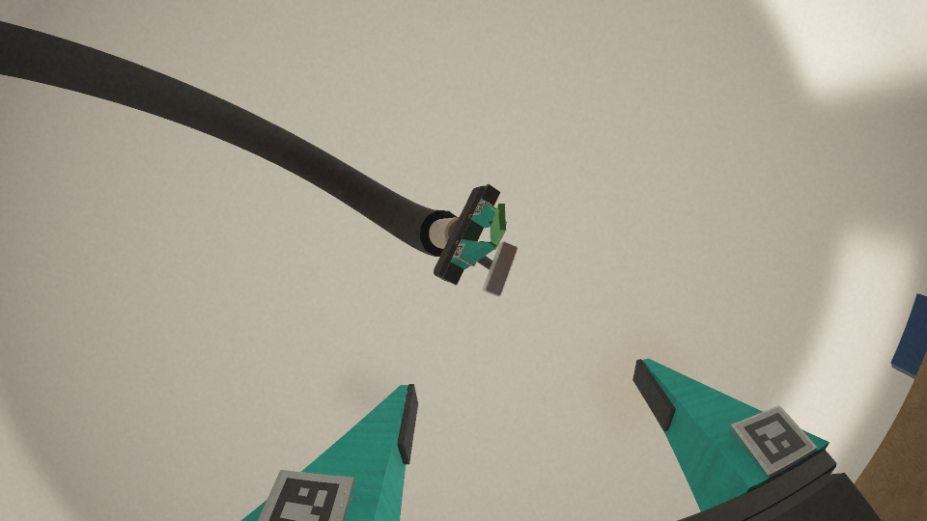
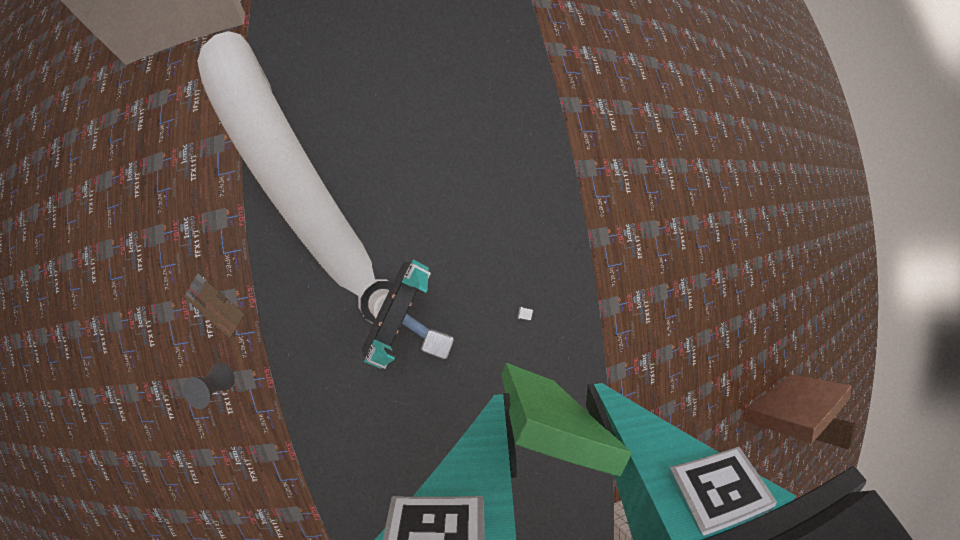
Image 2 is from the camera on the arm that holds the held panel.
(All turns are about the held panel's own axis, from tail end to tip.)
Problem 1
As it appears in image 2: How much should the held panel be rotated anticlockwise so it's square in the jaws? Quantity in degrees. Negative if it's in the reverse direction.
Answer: 27
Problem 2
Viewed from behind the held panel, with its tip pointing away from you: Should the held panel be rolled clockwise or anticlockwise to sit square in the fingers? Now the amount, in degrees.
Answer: 27° anticlockwise
